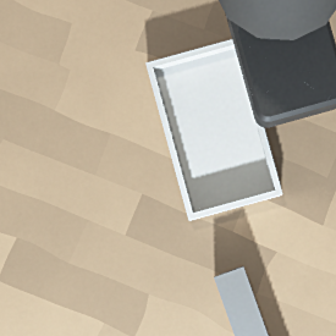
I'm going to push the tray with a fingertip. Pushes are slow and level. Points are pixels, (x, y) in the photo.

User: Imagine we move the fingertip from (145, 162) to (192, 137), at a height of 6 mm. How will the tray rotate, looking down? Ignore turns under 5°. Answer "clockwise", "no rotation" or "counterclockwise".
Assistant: no rotation
